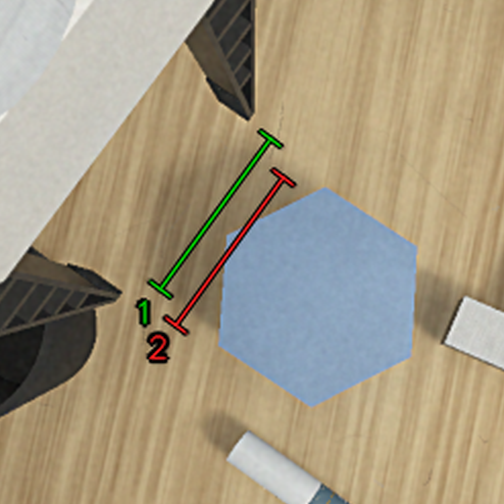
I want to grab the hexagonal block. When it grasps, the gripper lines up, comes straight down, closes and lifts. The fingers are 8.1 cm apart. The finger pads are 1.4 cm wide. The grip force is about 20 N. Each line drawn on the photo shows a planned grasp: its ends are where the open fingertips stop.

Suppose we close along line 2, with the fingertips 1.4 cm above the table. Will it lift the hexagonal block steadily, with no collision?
No.
